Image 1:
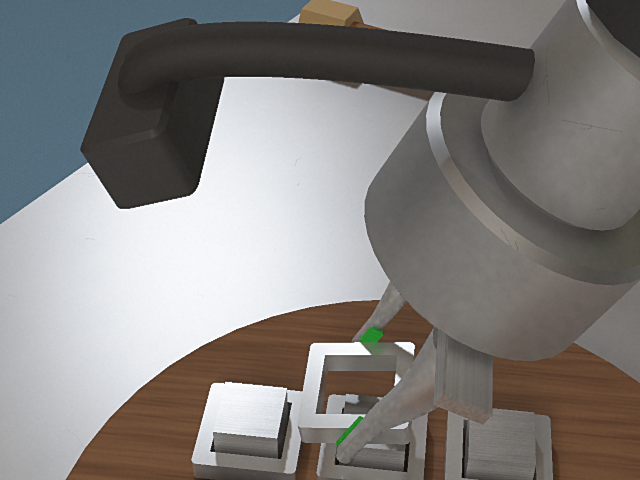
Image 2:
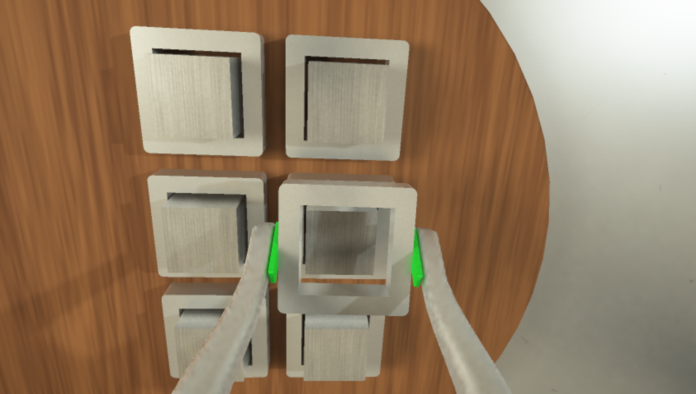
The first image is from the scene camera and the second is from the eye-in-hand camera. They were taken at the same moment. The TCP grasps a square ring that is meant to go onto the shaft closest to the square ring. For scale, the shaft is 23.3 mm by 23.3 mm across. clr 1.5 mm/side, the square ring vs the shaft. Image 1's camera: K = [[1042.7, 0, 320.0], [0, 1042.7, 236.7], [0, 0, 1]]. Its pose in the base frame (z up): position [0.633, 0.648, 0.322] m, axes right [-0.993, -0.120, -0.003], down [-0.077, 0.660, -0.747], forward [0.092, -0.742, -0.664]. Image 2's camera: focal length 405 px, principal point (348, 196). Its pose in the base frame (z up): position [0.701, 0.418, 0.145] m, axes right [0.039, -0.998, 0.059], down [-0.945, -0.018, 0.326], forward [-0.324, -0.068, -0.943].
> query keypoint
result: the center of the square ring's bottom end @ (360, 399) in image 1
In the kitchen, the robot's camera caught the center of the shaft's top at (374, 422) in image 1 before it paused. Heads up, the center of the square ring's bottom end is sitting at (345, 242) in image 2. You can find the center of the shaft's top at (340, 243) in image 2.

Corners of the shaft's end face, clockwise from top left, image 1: (346, 393), (409, 400), (404, 451), (339, 444)
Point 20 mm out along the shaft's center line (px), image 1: (376, 385)
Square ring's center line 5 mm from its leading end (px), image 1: (358, 390)
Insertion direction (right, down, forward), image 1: [0.00, 0.75, 0.66]
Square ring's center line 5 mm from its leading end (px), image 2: (345, 247)
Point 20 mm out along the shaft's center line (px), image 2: (343, 274)
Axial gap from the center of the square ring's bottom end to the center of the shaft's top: 10.8 mm
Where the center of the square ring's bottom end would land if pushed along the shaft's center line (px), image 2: (343, 228)
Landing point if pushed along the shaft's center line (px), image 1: (359, 419)
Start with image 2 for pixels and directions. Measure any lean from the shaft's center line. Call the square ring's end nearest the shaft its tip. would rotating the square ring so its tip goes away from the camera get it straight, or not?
no
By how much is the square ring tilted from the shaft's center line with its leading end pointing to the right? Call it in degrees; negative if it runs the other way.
1
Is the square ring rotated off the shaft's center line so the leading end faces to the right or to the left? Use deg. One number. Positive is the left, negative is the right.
-1
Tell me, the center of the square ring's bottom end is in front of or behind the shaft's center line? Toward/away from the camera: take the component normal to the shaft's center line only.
In front
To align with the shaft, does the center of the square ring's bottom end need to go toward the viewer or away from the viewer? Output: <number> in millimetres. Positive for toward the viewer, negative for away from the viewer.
-5.4
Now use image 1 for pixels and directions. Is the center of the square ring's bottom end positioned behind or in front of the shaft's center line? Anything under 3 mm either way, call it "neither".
neither
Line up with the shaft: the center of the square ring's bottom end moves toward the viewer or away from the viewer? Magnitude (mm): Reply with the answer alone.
Toward, 0.9 mm
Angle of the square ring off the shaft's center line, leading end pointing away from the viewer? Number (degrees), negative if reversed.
1
